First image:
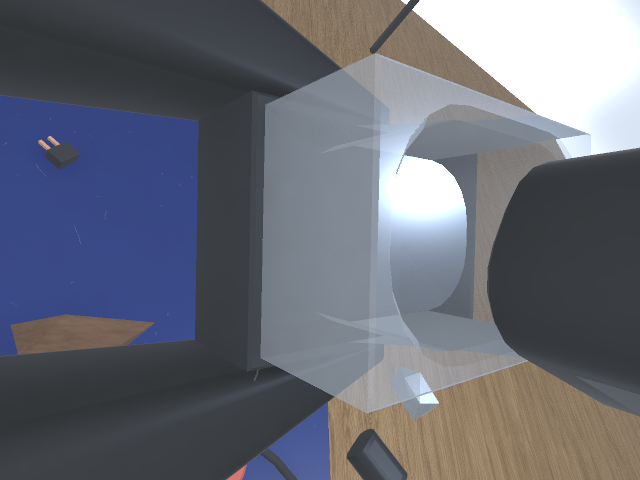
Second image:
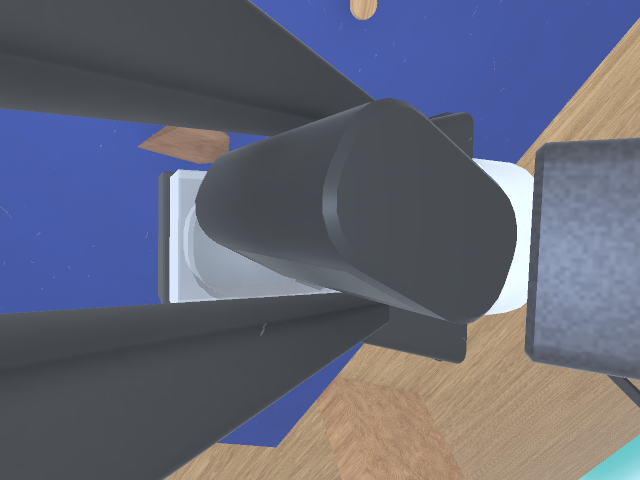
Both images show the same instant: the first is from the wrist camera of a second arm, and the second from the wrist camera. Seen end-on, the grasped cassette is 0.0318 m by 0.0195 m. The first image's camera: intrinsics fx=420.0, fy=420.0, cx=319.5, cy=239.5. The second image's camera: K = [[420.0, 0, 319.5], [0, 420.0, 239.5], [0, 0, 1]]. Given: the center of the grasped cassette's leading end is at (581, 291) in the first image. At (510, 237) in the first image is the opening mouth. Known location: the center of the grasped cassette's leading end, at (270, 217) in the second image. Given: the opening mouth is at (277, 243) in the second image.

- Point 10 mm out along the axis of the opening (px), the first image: (612, 239)
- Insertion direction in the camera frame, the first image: [-0.60, -0.03, 0.80]
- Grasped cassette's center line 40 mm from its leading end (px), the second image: (407, 220)
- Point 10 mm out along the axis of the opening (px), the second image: (293, 245)
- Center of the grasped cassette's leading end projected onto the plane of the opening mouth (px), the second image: (261, 217)
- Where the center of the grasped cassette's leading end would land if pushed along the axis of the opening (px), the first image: (525, 285)

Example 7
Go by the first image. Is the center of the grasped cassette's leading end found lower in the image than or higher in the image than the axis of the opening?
Lower

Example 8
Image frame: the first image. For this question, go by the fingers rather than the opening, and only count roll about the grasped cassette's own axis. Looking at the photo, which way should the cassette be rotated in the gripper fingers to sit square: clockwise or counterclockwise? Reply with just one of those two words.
counterclockwise

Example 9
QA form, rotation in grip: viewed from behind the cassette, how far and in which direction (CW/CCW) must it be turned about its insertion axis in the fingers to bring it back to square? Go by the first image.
26° CCW

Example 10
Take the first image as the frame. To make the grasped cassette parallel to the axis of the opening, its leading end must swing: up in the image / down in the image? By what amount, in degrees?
0°

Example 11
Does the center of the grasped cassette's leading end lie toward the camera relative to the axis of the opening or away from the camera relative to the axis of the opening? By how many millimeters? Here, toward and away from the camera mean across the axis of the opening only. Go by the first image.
Away, 4.0 mm

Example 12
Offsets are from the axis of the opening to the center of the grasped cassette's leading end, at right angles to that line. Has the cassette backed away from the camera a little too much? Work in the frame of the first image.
Yes

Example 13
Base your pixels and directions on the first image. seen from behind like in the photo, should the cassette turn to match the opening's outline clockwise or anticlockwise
anticlockwise

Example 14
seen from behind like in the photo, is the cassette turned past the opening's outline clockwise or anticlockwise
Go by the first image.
clockwise

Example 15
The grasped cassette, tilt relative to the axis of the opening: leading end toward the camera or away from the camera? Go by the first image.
Away

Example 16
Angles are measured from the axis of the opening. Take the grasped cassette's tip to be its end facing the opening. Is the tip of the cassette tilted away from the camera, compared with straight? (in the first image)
Yes
